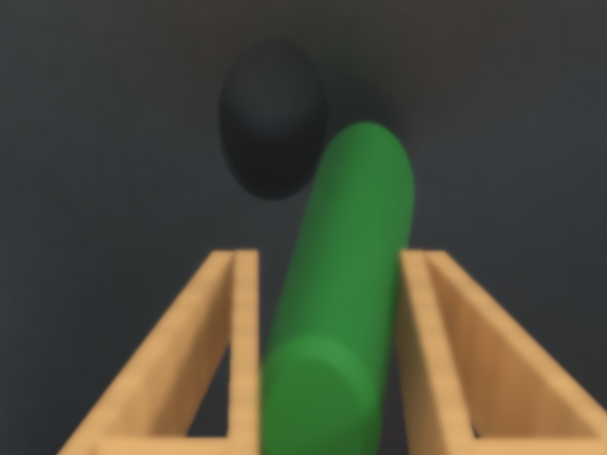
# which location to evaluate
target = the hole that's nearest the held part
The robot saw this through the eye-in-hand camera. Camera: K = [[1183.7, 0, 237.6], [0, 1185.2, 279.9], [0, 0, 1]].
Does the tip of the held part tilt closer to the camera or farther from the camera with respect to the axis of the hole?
Closer

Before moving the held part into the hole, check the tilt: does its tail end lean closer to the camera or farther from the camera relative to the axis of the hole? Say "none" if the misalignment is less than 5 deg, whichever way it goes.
none

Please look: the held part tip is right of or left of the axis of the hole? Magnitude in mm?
8 mm right

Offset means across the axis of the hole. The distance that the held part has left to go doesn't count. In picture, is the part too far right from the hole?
Yes

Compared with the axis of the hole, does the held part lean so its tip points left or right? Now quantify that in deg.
8.6 deg right

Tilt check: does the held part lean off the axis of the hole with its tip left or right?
Right

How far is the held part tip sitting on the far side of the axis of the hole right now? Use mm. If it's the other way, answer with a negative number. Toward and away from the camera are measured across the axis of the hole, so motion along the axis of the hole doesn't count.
5

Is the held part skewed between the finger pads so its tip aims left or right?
Right
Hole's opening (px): [273, 122]
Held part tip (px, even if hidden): [365, 192]
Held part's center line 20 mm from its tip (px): [335, 329]
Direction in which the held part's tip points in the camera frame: [0.19, -0.54, 0.82]
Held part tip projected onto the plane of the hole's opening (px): [362, 168]
